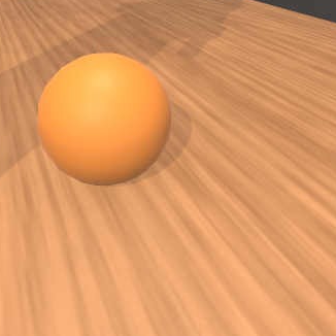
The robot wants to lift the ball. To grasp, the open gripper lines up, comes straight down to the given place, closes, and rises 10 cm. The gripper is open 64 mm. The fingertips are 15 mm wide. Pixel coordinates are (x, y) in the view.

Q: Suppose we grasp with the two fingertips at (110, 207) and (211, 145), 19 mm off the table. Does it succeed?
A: No
